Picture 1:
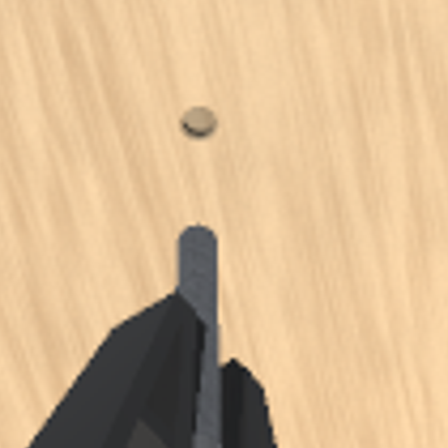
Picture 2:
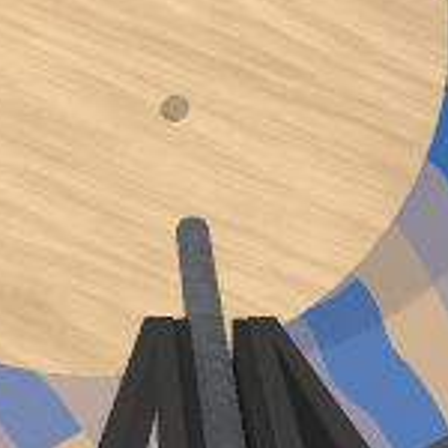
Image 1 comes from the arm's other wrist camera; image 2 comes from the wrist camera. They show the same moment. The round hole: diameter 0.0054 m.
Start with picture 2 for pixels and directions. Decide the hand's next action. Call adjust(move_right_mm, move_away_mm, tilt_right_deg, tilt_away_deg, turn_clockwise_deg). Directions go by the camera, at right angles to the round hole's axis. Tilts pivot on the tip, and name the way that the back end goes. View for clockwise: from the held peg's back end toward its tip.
adjust(-0.1, -0.1, 0, 0, 0)
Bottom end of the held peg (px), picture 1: x=197, y=242
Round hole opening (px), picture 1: x=199, y=122
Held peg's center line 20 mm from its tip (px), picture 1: x=196, y=332
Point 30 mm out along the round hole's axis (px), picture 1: x=198, y=217
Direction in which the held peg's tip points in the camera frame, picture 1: [-0.07, -0.37, 0.92]
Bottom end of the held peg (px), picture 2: x=192, y=231
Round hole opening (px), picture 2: x=175, y=110
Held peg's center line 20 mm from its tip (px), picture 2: x=206, y=334
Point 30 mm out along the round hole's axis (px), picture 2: x=188, y=204
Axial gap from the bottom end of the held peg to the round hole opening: 0.037 m
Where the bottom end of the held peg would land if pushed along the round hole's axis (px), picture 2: x=176, y=110
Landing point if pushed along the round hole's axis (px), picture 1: x=199, y=122
